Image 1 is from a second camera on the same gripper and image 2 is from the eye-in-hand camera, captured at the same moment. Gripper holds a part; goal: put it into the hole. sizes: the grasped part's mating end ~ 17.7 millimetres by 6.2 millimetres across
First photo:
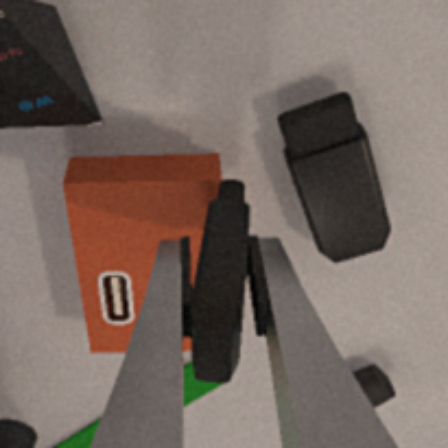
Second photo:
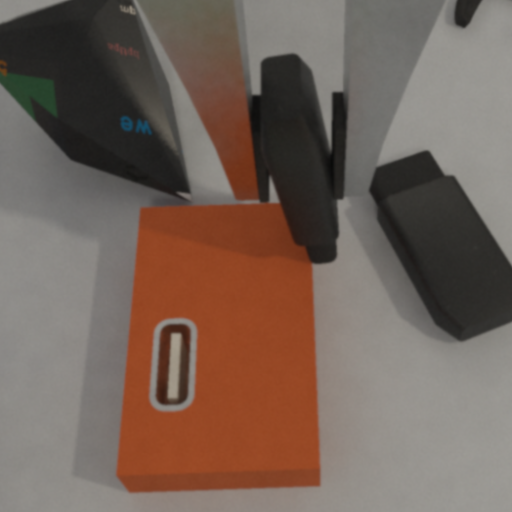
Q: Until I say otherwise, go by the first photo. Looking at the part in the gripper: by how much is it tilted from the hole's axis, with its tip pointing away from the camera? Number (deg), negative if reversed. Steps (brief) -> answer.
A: If it were straight, the part would be seen about 36° from end-on
It's seen about 37° from end-on
Its back end leans 37 - 36 = 1° further from the camera, so its tip points nearer to the camera
Answer: -1
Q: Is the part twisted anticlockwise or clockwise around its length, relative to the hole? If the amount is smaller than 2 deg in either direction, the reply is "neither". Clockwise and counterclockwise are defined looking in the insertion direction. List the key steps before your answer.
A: Across its tip, its midline runs from (219, 207) to (244, 209)
Matched to the hole, that would run from (219, 207) to (244, 209)
So it's rolled about 0°
Answer: neither
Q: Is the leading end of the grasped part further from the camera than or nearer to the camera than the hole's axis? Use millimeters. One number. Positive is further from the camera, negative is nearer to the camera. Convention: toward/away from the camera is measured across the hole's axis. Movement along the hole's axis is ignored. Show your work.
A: The first photo: tip at (231, 208), hole at (116, 298)
The second photo: tip at (321, 229), hole at (173, 363)
Let g be the gap along the axis, d the offset away from the first photo's camera, and s the offset to the right in the first photo
s ≈ 29.9 mm
In the first photo it looks -24.5 mm out along the axis: 0.71 g + 0.7 d - 0.09 s = -24.5
In the second photo it looks 15.2 mm out along the axis: 0.43 g - 0.82 d - 0.37 s = 15.2
Solving: g = 0.6 mm, d = -31.7 mm
Answer: -31.7
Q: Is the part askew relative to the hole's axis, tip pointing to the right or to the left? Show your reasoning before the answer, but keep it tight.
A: Tip at (231, 208)
30 mm back along its center line: (220, 294)
If it were straight, that would be at (242, 294)
The difference has a component of 22.0 px to the left
At about 4.82 px/mm, that's 22.0 / 4.82 = 4.6 mm
Its back end leans asin(4.6 / 30) = 9° that way, so its tip points to the right
Answer: Right
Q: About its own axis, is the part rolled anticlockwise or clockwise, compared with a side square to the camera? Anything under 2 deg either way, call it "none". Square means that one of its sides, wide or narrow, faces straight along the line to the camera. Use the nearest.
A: Anticlockwise
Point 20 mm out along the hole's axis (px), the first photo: (110, 355)
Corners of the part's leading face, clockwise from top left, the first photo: (219, 178), (245, 179), (243, 237), (218, 235)
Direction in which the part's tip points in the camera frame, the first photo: [0.14, -0.59, 0.79]
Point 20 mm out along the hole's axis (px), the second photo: (156, 318)
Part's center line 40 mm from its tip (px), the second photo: (287, 111)
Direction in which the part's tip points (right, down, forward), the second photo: [0.17, 0.49, 0.86]
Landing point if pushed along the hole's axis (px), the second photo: (321, 231)
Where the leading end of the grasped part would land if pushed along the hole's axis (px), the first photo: (231, 207)
